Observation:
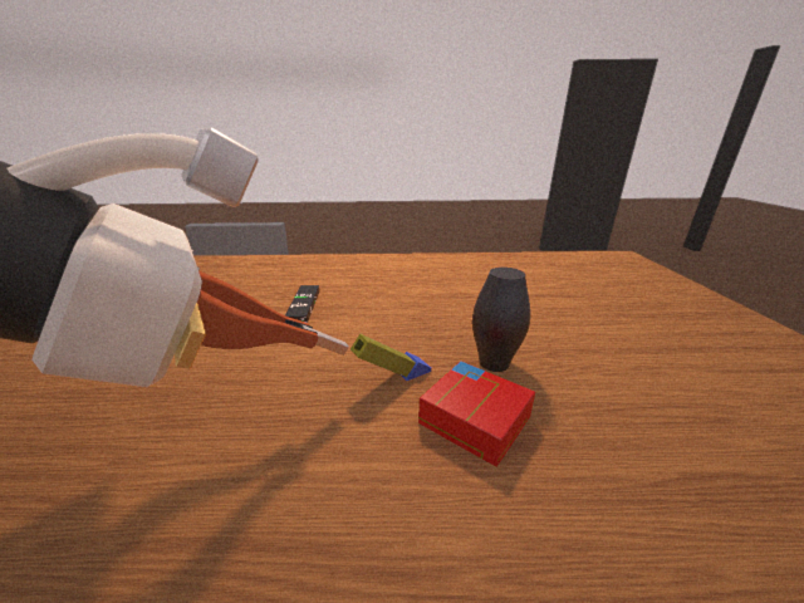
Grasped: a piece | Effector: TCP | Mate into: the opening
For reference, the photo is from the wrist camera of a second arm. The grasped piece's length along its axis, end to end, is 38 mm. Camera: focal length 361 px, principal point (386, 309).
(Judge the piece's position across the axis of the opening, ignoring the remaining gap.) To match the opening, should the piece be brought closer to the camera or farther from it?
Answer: Closer

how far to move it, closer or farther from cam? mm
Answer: closer, 2.3 mm

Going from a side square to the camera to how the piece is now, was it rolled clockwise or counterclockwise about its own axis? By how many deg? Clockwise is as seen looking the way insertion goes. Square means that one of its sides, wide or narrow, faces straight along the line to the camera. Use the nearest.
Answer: Unclear from this view: probably between 23° clockwise and 22° counterclockwise. I'd look again from closer, or from another side.

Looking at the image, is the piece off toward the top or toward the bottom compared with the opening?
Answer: It's off toward the bottom of the image.

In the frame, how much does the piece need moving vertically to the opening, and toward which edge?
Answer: 6.3 mm, toward the top edge

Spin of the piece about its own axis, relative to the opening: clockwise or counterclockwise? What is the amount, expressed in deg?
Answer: Can't tell exactly from this view: probably between 32° clockwise and 13° counterclockwise. I'd look again from closer, or from another side.

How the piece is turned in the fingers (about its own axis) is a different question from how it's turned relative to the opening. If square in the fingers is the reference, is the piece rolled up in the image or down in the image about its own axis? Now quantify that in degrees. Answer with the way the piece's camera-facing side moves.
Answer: Can't tell exactly from this view: probably between 6° up and 39° down. A closer look or another angle would help.

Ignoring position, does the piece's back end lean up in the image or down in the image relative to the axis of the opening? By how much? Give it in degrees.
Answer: down, 1°

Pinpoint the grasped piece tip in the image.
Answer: (344, 348)

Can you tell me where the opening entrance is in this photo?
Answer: (358, 345)

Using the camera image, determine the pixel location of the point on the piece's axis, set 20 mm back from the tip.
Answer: (321, 339)

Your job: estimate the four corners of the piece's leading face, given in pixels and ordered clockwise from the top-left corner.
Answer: (344, 341), (349, 346), (343, 356), (339, 350)

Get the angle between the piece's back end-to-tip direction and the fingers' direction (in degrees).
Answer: 6°

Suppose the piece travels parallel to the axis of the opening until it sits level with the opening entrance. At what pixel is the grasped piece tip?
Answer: (353, 352)

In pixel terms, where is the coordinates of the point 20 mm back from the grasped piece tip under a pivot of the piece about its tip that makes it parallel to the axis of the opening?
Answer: (321, 339)
